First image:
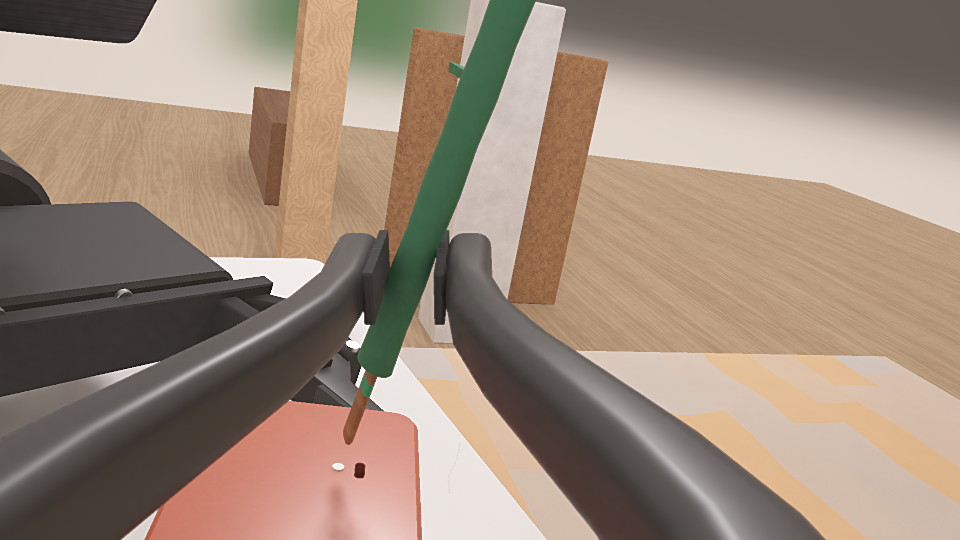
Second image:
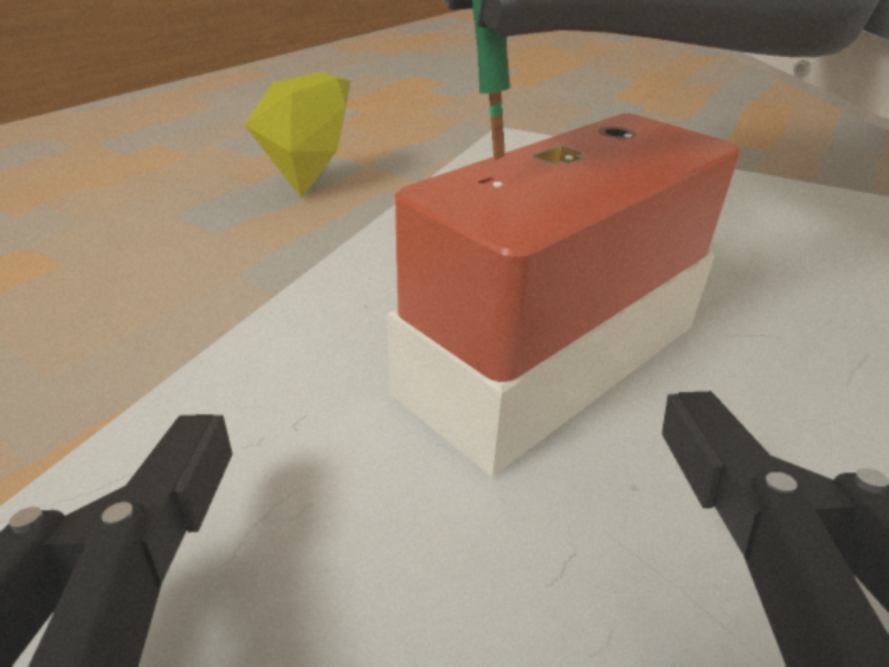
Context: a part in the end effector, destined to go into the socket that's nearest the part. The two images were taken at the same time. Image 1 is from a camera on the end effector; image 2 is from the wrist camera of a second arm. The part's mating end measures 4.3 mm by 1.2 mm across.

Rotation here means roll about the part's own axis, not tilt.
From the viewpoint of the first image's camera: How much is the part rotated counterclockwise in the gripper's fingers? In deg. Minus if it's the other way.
+19
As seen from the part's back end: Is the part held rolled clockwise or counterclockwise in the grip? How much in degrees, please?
counterclockwise, 19°
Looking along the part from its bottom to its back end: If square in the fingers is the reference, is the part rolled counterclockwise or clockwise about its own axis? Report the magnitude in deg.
clockwise, 19°
